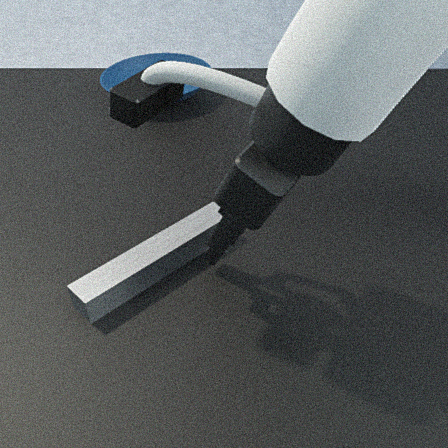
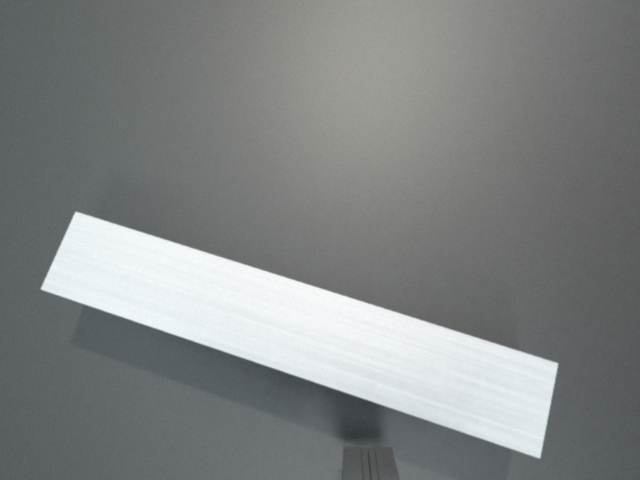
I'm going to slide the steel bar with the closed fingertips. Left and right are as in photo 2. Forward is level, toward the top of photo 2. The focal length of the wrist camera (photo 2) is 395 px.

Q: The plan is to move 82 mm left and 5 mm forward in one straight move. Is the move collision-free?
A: Yes
